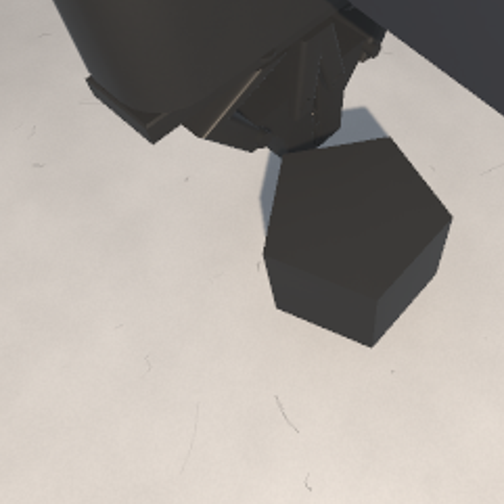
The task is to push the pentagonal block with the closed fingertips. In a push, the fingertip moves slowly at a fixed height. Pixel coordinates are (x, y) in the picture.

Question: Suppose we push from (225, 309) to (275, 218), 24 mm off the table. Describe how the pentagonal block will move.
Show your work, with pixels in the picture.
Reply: In the picture, it goes mostly up.
The center of mass is at (352, 240). Projected to the push's height, it's at (353, 229).
The push's line passes left of the center of mass.
Pushing up, left of the center of mass, turns it clockwise.
Answer: It slides, and turns clockwise by about 40° (seen from above).
